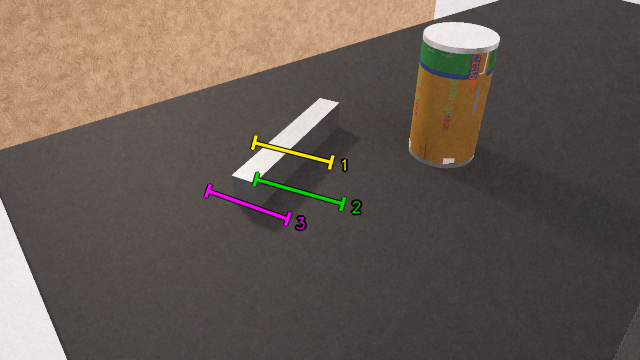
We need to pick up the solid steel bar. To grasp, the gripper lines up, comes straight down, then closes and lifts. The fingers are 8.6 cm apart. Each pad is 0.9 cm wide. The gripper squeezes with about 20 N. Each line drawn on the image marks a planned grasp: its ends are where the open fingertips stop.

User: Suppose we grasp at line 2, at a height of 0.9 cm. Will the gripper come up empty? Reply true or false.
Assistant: true
